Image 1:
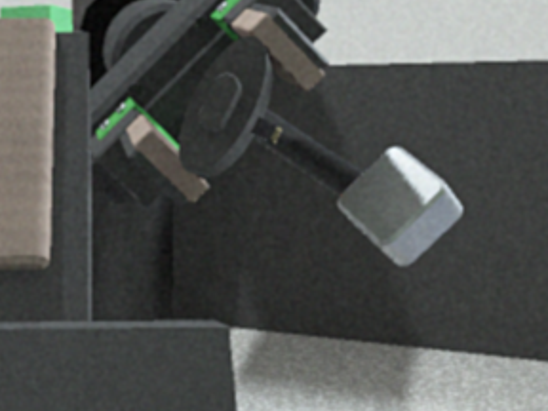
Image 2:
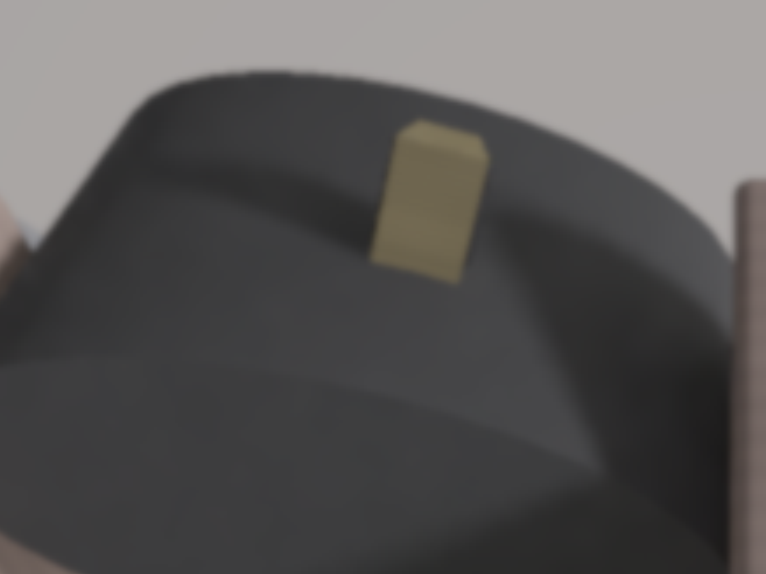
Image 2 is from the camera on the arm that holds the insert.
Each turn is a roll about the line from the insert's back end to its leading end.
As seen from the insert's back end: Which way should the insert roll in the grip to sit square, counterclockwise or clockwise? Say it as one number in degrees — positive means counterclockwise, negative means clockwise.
19
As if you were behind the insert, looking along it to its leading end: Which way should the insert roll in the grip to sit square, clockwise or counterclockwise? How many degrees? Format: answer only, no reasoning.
19° counterclockwise
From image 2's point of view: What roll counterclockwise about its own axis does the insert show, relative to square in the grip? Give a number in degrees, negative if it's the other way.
-19
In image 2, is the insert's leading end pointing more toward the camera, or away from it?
Away
